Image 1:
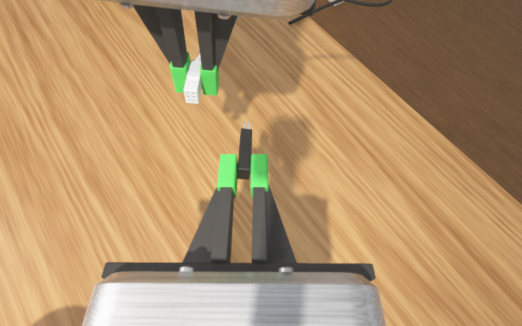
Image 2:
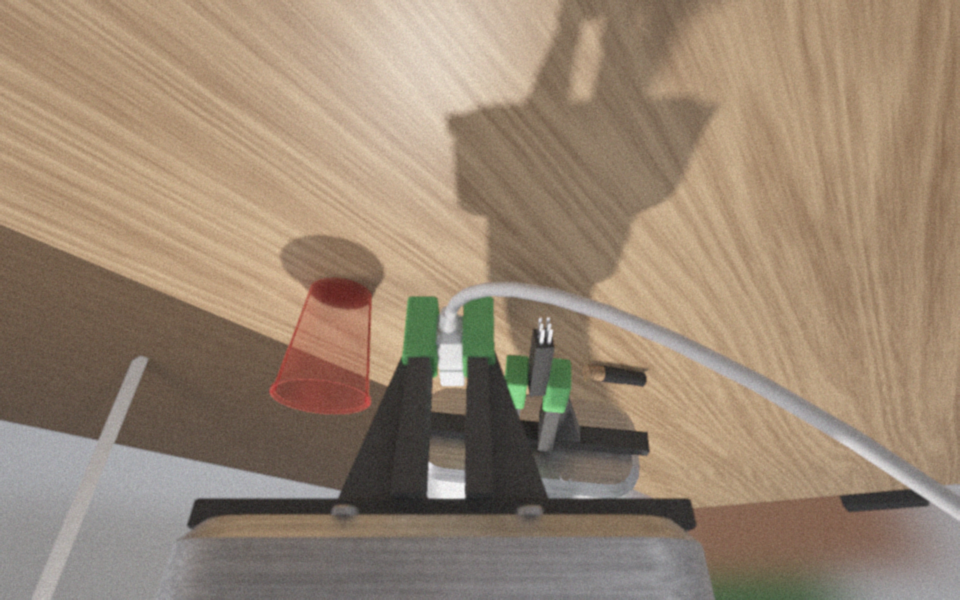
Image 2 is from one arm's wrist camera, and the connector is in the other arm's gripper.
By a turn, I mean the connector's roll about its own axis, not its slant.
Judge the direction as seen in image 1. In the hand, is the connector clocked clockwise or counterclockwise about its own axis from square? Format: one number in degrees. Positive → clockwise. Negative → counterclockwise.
+9
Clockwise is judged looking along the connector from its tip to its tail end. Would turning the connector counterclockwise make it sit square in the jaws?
No
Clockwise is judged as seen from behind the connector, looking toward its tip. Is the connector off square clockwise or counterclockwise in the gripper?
Clockwise
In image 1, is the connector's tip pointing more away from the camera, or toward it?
Away
